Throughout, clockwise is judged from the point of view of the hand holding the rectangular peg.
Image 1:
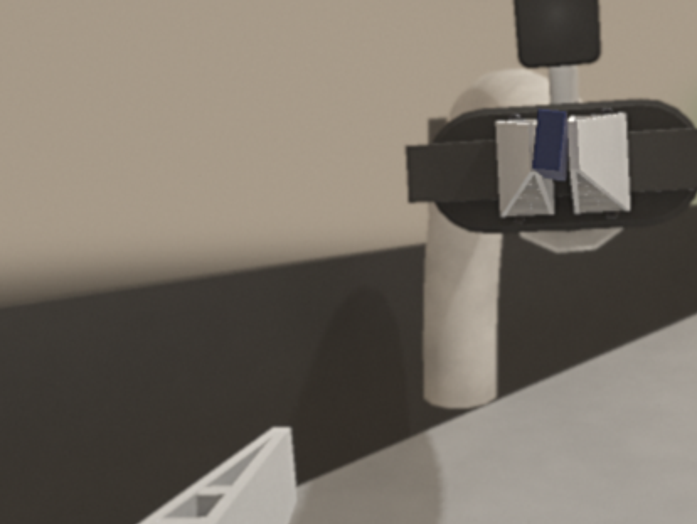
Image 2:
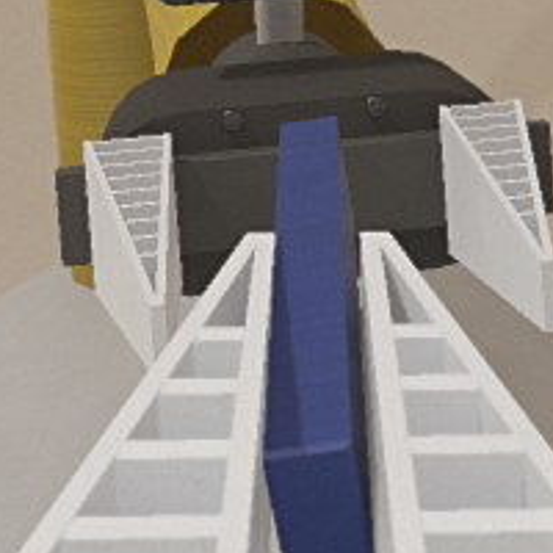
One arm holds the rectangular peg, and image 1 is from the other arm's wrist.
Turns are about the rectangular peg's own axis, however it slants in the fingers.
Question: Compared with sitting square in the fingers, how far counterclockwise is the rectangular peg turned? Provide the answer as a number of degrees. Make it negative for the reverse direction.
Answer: 8.7

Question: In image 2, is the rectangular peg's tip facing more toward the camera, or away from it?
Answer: away

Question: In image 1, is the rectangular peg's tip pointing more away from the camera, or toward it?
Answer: toward
